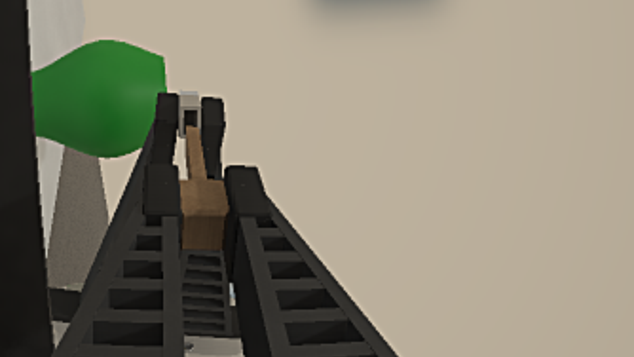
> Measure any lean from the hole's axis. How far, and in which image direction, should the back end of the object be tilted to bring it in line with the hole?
2° to the left
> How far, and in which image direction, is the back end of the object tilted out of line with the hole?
2° to the right
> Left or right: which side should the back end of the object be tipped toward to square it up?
Left
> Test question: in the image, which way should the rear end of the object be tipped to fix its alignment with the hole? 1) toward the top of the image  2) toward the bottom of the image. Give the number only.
1
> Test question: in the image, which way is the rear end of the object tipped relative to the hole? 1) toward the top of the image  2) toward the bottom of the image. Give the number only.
2
